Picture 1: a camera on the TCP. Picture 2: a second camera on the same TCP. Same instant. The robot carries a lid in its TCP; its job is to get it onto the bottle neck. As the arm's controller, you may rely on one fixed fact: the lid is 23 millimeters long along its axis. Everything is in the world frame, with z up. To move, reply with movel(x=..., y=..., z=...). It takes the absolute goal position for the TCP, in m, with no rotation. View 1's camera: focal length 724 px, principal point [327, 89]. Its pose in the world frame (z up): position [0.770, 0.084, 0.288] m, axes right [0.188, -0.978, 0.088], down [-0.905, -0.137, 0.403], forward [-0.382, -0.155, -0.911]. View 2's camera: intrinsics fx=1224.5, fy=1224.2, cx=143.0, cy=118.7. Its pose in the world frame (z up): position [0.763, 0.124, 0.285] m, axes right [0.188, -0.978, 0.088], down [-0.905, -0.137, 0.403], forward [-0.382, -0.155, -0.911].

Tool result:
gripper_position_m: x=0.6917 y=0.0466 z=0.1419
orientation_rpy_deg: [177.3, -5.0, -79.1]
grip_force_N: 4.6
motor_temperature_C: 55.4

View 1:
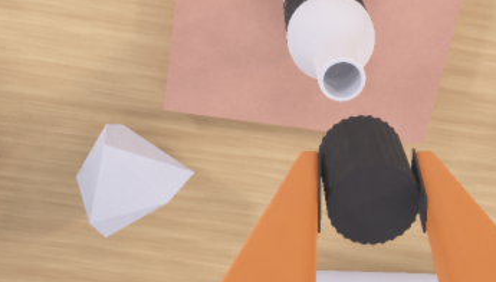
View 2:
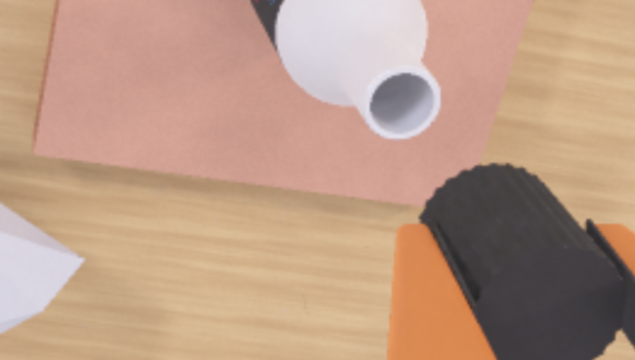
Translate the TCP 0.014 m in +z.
movel(x=0.6917, y=0.0466, z=0.1559)
